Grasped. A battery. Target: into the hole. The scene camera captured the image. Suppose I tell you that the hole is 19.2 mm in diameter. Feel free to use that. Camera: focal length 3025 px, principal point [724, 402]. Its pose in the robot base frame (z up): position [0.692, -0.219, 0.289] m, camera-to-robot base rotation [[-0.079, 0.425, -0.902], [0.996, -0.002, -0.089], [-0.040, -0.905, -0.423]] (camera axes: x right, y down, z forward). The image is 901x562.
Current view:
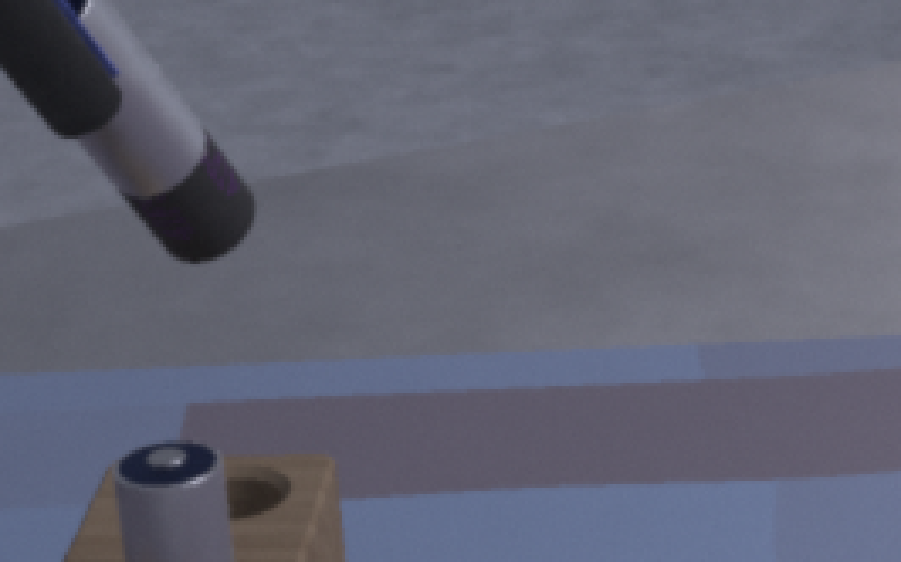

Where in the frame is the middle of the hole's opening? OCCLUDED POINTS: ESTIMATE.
[229, 492]

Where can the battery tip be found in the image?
[208, 220]

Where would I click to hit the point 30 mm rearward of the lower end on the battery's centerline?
[134, 125]

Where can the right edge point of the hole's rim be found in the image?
[281, 486]

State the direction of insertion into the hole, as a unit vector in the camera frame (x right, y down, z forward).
[0.04, 0.91, 0.42]

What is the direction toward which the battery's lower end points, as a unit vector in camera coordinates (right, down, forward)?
[0.27, 0.49, 0.83]

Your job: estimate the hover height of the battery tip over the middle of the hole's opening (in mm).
53.7 mm

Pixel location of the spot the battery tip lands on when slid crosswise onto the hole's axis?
[196, 222]

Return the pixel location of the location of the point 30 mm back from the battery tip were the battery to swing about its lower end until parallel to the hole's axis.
[189, 59]

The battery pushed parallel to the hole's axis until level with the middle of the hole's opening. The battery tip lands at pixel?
[241, 491]

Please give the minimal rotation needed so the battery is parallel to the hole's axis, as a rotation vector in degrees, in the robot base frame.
[-12, -35, 0]

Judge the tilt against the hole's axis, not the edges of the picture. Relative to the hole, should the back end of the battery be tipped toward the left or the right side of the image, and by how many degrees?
Toward the right side, 20 degrees

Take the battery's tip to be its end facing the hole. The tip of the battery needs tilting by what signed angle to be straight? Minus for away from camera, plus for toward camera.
+31°

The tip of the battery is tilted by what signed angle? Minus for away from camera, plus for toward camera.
-31°

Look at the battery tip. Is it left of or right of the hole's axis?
Right

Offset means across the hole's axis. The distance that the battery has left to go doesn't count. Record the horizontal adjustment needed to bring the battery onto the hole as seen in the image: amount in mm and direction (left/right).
2.2 mm left

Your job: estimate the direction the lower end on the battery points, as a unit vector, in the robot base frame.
[-0.56, 0.20, -0.80]

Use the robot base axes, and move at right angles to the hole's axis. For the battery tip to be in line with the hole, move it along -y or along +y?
-y
